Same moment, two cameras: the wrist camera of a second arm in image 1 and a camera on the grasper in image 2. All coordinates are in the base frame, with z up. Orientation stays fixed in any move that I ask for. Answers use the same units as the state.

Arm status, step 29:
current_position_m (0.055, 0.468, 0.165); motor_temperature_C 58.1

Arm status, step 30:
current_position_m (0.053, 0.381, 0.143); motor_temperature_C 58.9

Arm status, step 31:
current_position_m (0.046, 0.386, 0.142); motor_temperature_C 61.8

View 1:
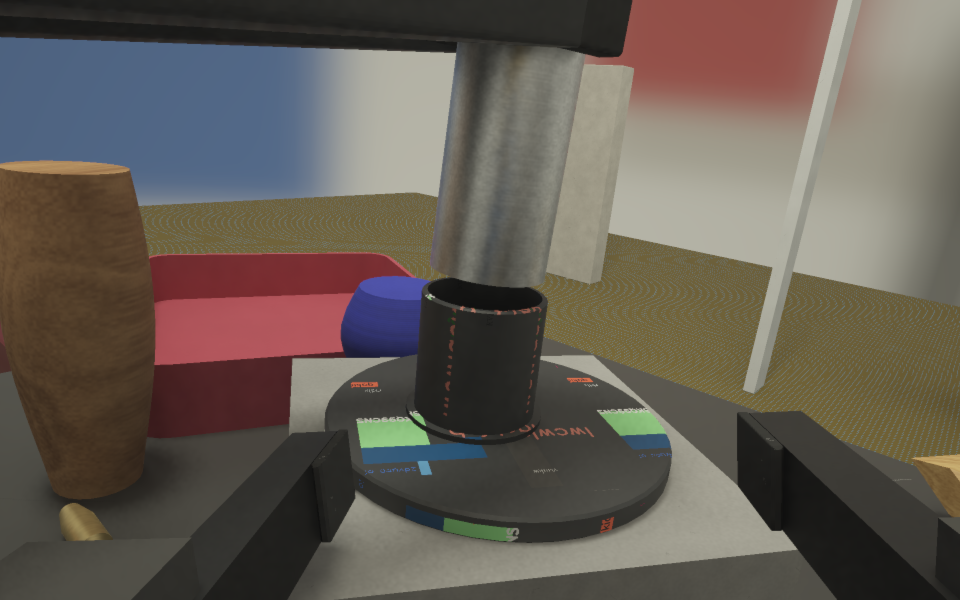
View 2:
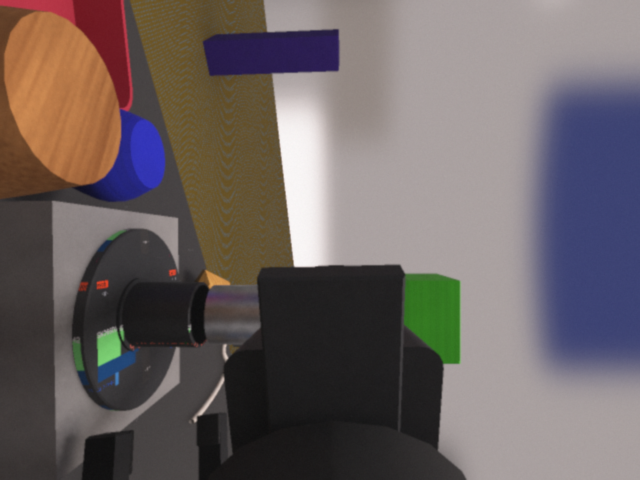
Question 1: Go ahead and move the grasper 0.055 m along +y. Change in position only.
(0.000, 0.055, 0.000)
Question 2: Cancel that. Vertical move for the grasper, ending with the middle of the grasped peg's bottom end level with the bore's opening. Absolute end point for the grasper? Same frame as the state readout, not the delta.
(0.046, 0.386, 0.137)
